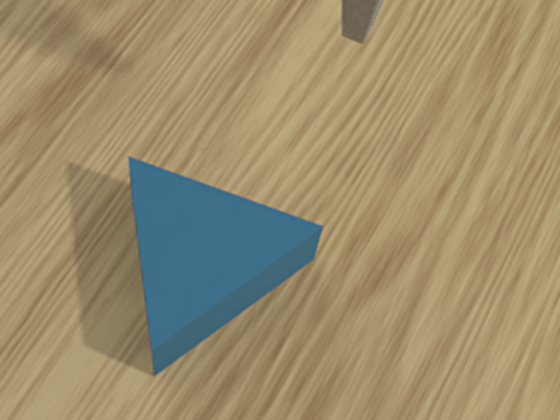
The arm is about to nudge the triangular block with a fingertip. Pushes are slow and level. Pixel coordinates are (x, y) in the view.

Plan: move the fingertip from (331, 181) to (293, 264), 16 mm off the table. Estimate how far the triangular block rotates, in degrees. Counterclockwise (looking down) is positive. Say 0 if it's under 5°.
-21
